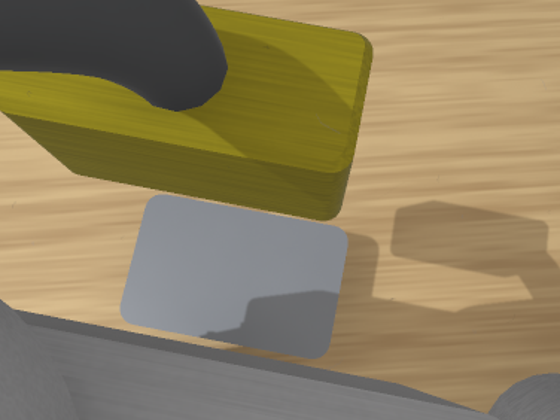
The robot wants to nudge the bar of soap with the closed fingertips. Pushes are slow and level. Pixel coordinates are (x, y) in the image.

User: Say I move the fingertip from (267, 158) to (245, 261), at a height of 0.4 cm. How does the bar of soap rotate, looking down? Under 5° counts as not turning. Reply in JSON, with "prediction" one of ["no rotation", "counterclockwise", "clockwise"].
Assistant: {"prediction": "no rotation"}
